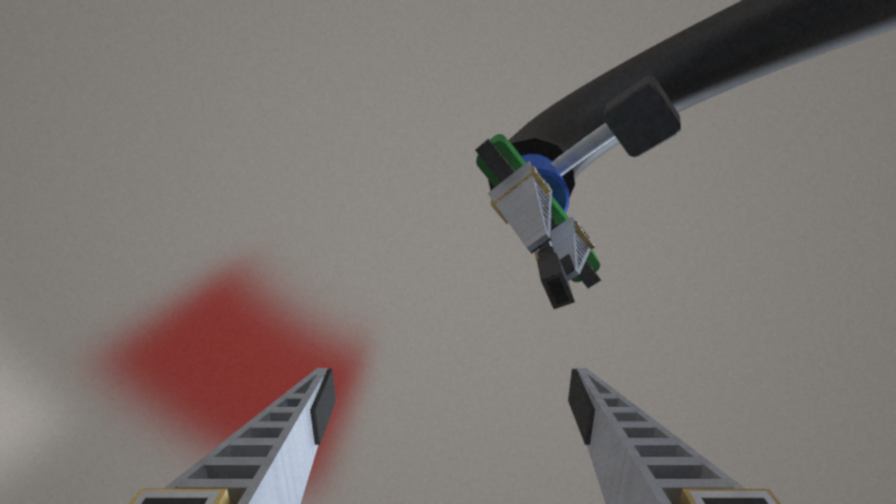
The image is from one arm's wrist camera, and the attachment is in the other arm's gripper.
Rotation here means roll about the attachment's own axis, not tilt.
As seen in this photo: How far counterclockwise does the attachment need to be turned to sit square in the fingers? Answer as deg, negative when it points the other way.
14.9
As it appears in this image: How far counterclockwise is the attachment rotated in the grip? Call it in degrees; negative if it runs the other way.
-14.9
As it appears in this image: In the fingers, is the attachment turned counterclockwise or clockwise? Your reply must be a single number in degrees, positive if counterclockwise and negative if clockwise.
-14.9
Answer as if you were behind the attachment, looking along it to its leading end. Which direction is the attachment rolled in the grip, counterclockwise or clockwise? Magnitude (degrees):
counterclockwise, 14.9°
